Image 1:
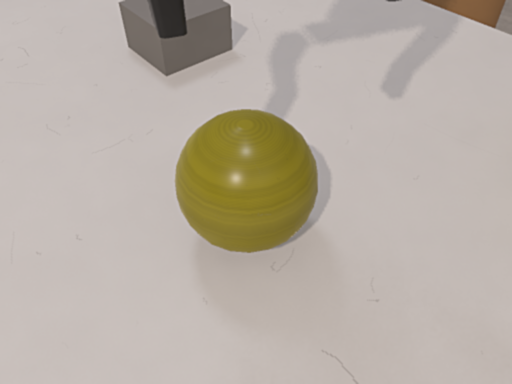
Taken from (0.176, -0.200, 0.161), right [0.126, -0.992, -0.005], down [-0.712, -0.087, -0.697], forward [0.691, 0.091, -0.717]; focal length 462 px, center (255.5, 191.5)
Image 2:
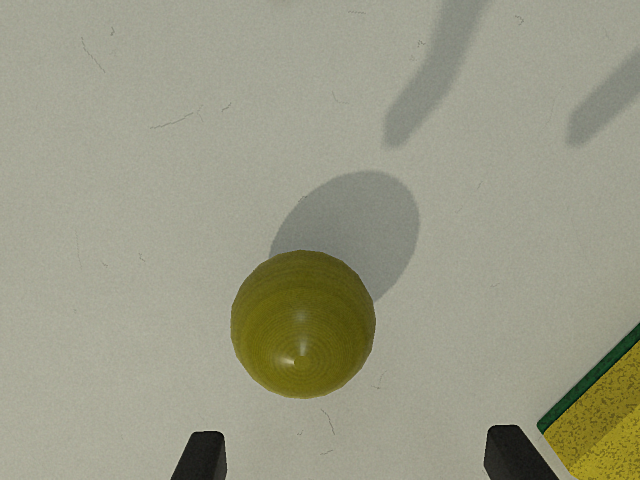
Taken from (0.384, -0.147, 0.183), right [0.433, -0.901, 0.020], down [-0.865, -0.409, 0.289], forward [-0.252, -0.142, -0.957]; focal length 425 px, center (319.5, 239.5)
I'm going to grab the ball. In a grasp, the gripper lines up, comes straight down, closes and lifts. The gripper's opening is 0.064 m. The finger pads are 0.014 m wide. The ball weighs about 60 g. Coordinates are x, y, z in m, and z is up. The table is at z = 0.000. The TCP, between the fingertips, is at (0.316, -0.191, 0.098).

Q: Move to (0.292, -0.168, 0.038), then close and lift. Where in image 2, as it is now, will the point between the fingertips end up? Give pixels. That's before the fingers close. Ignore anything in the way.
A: (259, 358)

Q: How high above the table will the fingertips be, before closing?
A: 0.038 m

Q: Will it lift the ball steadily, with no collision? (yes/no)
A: no

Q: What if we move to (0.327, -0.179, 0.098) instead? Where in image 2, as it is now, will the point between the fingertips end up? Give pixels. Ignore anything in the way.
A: (332, 399)

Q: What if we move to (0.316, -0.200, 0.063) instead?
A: (370, 379)

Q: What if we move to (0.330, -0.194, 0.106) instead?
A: (402, 436)

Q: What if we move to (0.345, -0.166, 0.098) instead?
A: (314, 316)

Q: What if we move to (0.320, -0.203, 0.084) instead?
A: (396, 415)

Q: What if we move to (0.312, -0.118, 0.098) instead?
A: (58, 352)

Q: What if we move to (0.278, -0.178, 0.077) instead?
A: (256, 474)
